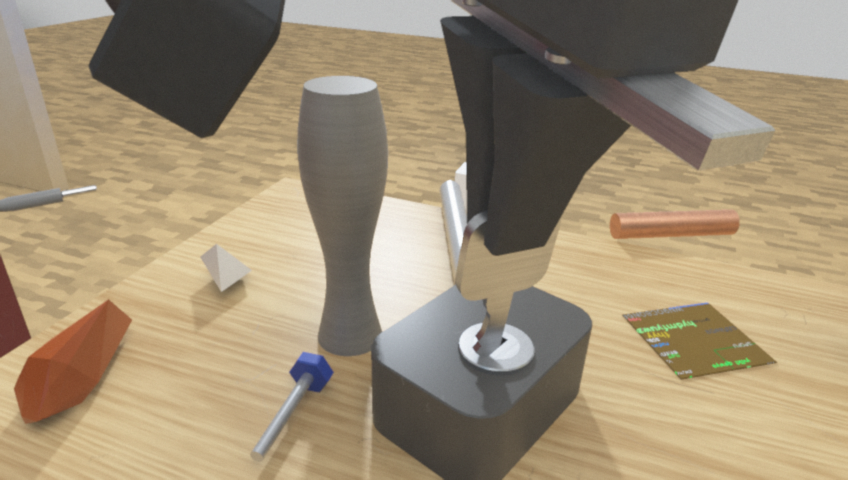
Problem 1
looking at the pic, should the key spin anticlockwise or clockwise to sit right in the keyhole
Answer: anticlockwise
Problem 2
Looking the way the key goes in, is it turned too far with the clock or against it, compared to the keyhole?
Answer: With it
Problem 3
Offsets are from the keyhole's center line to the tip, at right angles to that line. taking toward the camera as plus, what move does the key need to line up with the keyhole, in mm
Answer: -6 mm
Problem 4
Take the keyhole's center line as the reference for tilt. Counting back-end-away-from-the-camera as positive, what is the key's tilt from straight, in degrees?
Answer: -7.1 degrees
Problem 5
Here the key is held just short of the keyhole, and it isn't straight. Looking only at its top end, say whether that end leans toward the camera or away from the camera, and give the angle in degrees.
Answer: Toward the camera, 7.1°
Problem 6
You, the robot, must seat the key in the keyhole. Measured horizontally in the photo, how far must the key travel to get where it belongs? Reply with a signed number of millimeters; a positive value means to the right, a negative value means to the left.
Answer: +3 mm
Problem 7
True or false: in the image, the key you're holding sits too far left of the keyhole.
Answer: True
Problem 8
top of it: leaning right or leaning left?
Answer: right
